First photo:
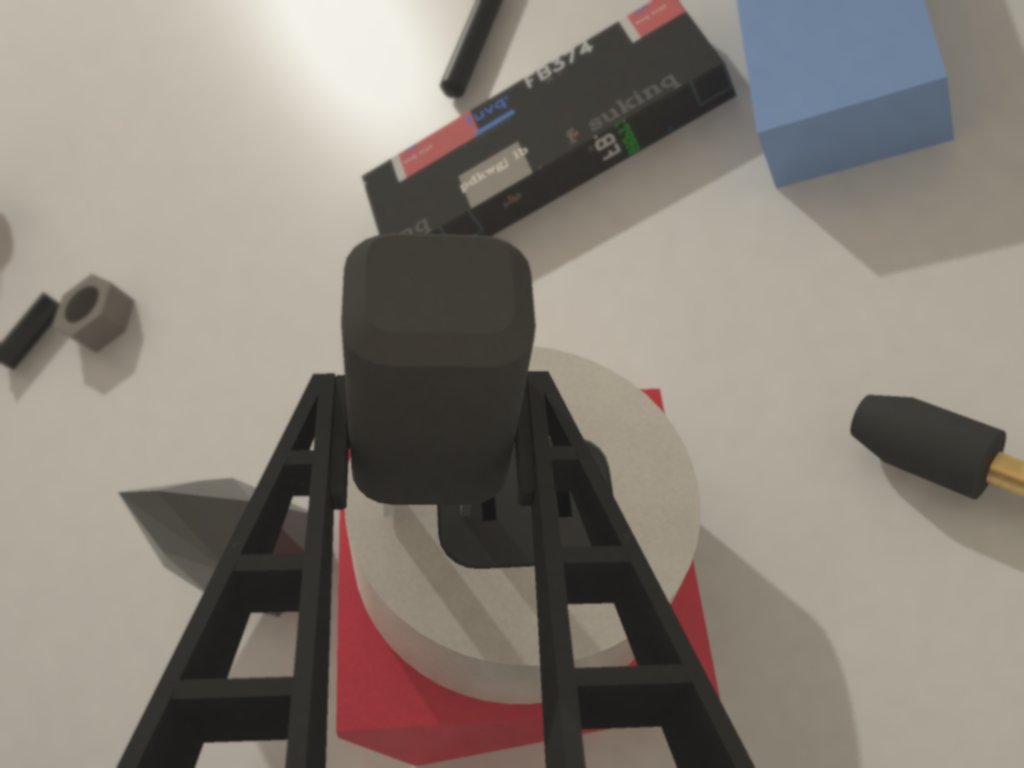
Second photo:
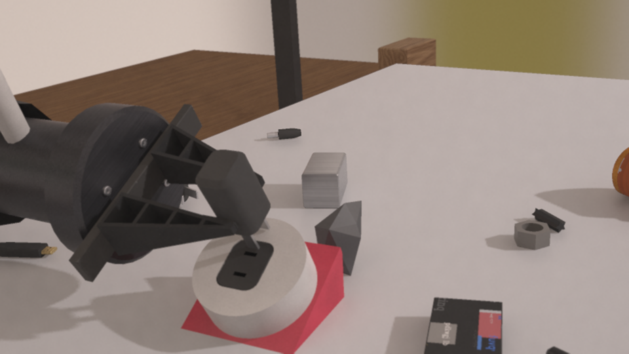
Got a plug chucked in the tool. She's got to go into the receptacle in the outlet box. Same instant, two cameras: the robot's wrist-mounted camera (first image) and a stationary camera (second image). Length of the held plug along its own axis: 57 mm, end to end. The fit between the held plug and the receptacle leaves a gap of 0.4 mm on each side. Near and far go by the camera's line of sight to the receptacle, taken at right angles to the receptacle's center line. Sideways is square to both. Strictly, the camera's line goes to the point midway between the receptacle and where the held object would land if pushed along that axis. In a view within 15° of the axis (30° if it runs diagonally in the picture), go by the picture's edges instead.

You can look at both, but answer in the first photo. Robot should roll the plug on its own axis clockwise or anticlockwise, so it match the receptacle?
anticlockwise
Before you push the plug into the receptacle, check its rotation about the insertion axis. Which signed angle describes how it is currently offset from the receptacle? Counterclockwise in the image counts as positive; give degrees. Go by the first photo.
-2°
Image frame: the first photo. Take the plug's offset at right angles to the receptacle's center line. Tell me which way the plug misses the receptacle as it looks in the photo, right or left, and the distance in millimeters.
Left, 16.6 millimeters
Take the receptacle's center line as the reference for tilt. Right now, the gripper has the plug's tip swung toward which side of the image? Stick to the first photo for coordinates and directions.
Left
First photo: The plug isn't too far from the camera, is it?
No, it isn't.
